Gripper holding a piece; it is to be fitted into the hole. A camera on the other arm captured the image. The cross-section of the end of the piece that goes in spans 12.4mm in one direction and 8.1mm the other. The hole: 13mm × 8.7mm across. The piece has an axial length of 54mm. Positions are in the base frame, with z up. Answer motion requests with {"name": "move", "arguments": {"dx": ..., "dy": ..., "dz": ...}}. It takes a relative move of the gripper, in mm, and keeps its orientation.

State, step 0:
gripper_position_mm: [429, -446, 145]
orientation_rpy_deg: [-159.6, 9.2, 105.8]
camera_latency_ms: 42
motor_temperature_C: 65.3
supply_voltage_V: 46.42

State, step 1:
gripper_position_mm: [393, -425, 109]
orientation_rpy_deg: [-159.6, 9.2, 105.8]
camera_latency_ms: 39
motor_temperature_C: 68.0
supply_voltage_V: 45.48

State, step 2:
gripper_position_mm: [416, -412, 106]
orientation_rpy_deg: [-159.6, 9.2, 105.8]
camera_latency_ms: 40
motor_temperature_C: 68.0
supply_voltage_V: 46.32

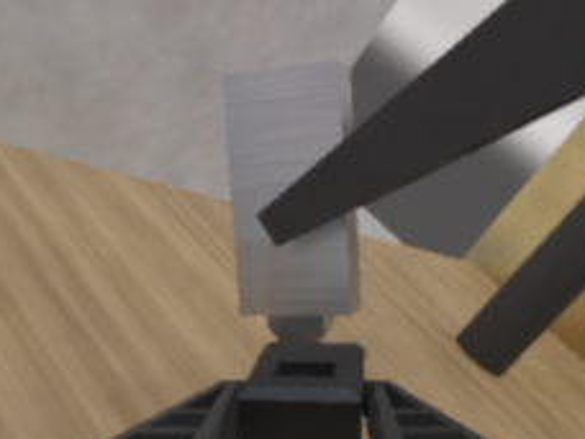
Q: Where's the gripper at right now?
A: [416, -412, 106]
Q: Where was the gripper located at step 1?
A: [393, -425, 109]
